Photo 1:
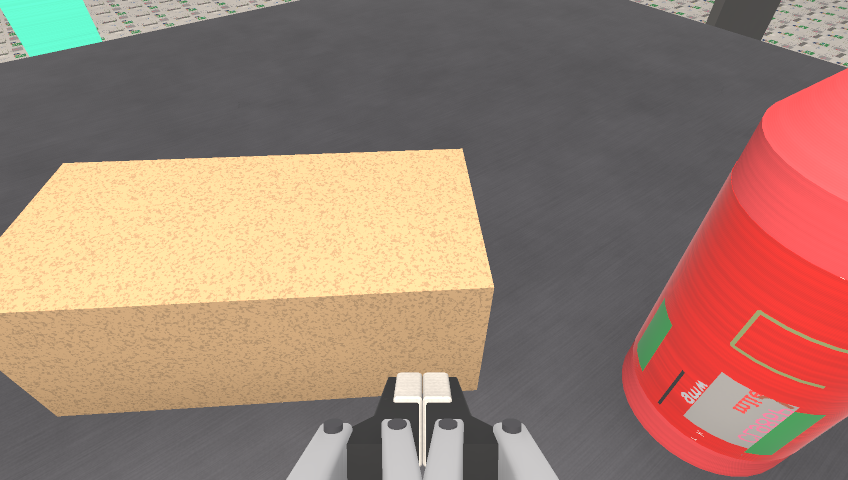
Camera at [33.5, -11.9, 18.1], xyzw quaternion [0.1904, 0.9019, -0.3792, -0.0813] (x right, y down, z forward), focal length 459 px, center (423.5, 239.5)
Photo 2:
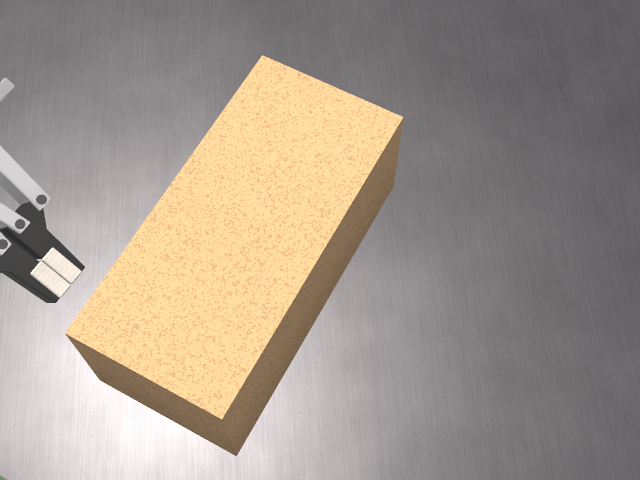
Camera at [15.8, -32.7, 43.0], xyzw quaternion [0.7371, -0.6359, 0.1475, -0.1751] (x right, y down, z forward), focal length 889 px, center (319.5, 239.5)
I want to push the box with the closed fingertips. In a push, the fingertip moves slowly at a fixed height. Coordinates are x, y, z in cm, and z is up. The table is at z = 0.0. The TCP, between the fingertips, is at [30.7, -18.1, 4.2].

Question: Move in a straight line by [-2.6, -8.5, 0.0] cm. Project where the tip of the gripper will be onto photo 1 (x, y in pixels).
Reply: [399, 216]

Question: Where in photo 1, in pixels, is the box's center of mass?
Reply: [269, 276]

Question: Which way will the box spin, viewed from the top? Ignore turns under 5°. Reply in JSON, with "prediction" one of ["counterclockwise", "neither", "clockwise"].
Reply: {"prediction": "counterclockwise"}

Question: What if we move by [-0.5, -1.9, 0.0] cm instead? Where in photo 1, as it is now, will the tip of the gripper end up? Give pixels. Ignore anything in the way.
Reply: [414, 350]

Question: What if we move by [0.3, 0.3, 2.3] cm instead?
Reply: [418, 380]
